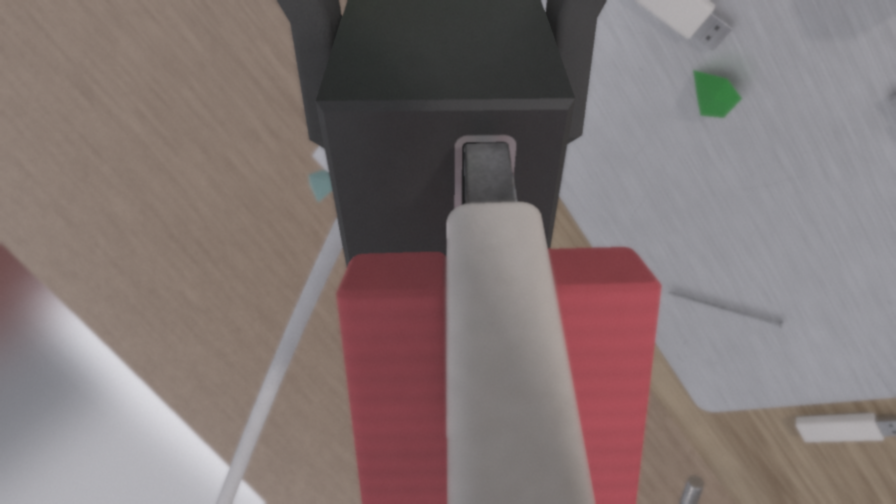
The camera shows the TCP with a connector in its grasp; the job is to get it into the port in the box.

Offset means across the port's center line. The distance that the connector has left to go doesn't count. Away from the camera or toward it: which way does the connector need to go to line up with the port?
away
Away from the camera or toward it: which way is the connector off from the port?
toward
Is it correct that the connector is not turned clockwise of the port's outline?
Yes
